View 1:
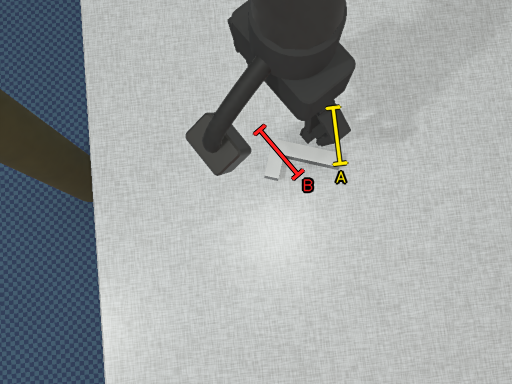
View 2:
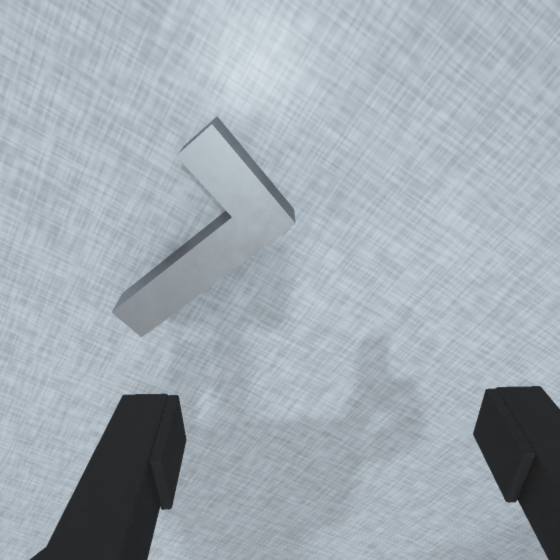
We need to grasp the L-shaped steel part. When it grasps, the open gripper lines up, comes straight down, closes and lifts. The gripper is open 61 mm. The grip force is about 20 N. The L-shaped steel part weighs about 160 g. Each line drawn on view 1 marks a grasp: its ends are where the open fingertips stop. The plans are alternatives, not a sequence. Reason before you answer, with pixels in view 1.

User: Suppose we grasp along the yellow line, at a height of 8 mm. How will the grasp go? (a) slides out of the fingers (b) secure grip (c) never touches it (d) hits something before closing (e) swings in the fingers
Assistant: Open fingertips: (333, 107) and (340, 163)
Way in: a finger hits the L-shaped steel part at (340, 162).
Answer: d

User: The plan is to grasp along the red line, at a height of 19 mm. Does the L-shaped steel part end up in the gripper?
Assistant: Open fingertips: (259, 129) and (297, 174)
Way in: clear.
Between the pads: nothing. They close 5 mm short of it.
Answer: No
